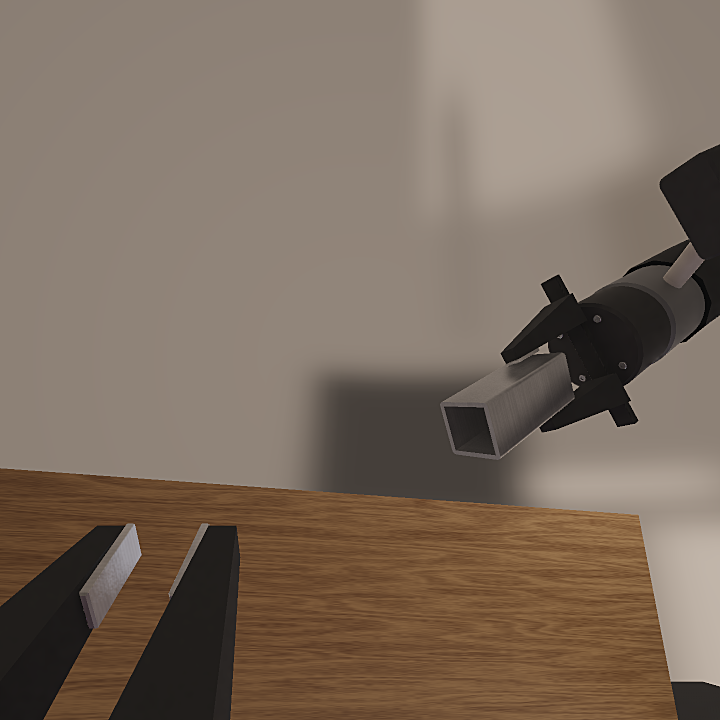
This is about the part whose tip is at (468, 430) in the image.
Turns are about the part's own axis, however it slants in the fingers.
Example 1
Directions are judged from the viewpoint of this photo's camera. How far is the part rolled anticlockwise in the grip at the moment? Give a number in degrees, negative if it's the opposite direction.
-16
